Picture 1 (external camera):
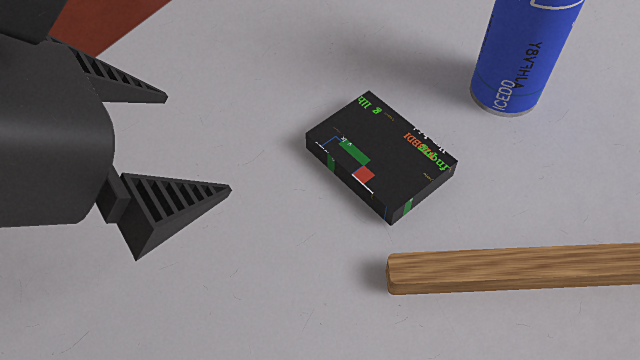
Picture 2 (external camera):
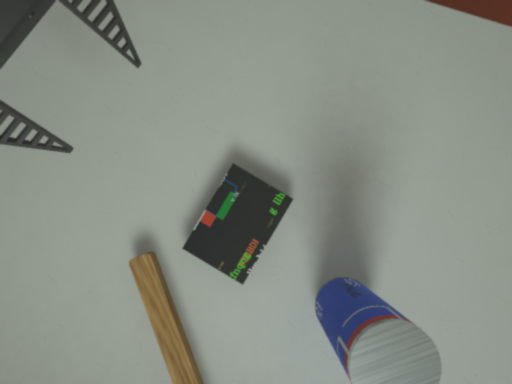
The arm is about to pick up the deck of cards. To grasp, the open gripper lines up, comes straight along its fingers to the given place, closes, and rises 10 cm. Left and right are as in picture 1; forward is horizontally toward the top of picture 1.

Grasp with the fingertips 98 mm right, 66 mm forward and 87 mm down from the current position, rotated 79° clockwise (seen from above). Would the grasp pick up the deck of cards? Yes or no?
Yes
